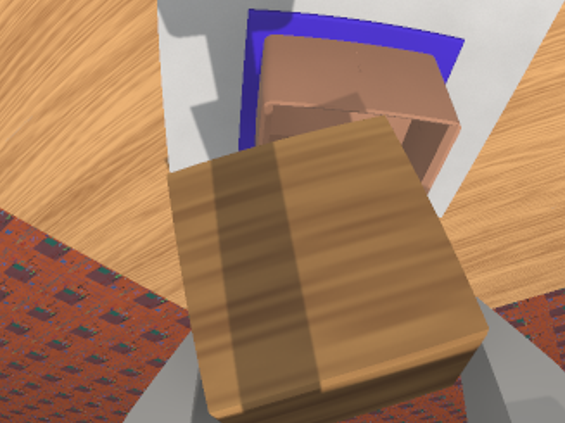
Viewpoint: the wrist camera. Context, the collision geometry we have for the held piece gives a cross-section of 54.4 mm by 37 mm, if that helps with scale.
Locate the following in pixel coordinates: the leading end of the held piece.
(285, 185)
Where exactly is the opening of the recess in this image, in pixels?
(352, 160)
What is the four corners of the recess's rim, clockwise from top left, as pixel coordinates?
(273, 109), (450, 129), (414, 203), (263, 193)
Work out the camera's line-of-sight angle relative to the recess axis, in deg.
45.7°
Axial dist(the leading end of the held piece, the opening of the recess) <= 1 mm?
no
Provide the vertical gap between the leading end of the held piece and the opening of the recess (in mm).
24.3 mm
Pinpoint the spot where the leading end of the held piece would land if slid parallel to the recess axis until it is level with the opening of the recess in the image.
(283, 126)
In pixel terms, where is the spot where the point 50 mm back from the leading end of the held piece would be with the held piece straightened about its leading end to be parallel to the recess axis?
(291, 359)
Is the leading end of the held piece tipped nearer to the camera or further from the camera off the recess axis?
nearer
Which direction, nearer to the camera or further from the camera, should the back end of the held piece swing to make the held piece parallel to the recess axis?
nearer
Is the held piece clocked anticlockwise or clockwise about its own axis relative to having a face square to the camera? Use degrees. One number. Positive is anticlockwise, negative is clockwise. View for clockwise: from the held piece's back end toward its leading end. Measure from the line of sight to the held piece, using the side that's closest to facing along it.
-3.9
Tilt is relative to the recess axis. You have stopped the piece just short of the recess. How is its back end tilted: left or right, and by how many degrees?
Right, 12.3°
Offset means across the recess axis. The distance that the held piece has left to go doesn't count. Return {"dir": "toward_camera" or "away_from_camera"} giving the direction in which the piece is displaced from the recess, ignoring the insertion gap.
{"dir": "toward_camera"}
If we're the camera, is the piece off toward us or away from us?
toward us
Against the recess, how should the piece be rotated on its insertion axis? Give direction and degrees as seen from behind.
Clockwise 13.9°
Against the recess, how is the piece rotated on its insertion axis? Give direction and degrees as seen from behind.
Anticlockwise 13.9°
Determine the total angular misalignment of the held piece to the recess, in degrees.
12.6°
